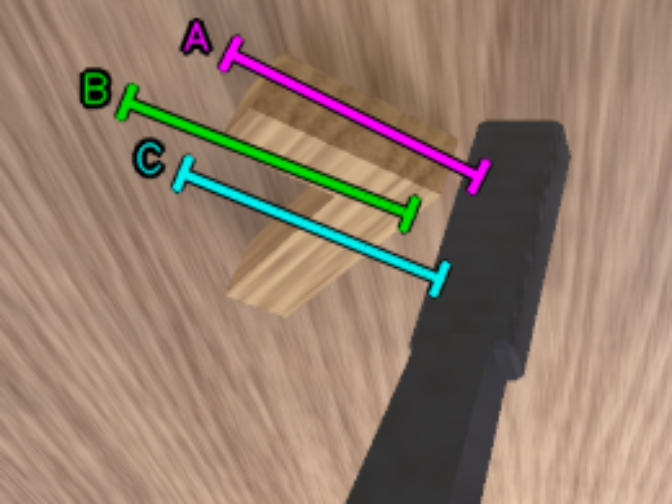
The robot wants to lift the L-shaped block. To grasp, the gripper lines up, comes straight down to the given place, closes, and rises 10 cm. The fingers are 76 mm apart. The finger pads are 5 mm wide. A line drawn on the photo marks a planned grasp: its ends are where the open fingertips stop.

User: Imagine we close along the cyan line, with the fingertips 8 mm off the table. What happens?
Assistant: It's held firmly, and lifts cleanly.
